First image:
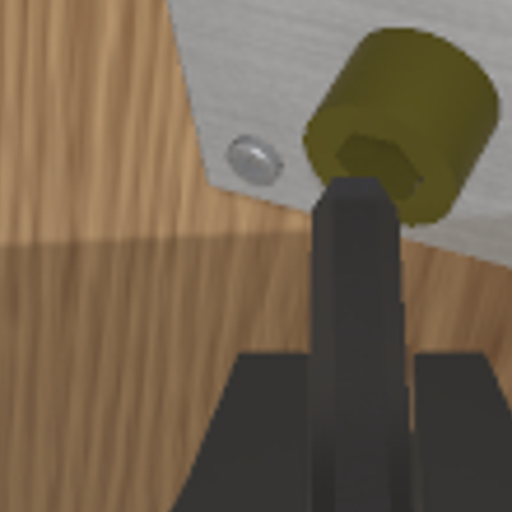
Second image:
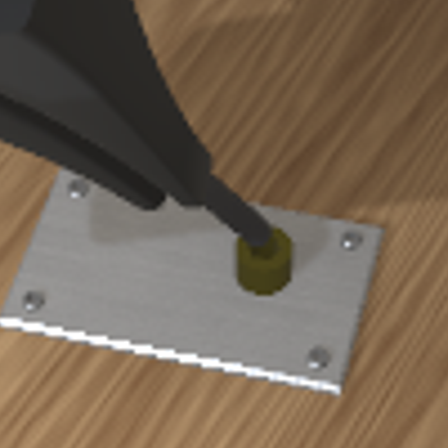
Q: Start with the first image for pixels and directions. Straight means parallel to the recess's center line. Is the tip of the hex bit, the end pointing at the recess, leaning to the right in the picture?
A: No
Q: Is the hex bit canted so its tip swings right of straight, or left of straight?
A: Left
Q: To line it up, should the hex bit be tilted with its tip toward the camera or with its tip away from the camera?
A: Tilt it 28° with its tip toward the camera.
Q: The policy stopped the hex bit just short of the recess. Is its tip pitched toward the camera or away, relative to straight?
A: Its tip is pitched away from the camera.
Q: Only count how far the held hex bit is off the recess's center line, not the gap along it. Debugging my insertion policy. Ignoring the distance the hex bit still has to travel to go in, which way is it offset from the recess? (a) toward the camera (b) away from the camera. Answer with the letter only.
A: a
